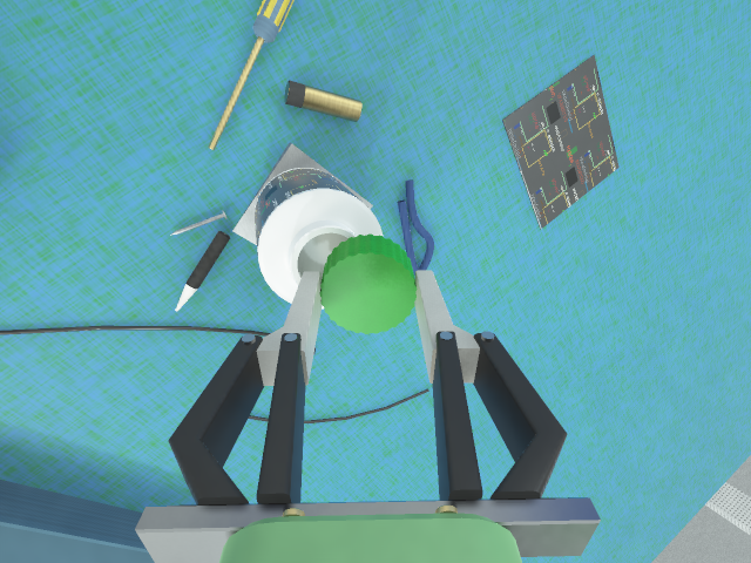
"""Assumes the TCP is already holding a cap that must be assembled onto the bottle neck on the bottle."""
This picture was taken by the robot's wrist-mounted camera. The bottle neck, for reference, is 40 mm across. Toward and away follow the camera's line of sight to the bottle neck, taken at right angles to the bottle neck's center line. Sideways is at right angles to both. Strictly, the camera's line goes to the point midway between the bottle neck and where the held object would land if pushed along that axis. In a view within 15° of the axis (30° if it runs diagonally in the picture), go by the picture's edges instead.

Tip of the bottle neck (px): (329, 263)
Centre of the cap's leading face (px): (368, 274)
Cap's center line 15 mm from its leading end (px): (368, 290)
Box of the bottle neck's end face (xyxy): [291, 227, 364, 296]
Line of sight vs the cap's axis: 30 degrees
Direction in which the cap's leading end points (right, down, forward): [-0.02, -0.52, 0.86]
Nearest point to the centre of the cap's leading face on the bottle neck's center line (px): (332, 269)
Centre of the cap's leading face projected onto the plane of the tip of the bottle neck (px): (363, 268)
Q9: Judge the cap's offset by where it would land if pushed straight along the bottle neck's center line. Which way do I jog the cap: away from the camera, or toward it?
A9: toward
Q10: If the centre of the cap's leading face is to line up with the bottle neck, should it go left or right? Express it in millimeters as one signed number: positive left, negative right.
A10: 14.1
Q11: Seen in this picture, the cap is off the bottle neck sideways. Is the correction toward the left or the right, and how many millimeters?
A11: Toward the left, 14.1 mm
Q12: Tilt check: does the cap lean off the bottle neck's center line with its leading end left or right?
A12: Right
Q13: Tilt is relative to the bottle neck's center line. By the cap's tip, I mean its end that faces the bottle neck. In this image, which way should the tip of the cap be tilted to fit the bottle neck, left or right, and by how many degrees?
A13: Left, 17 degrees
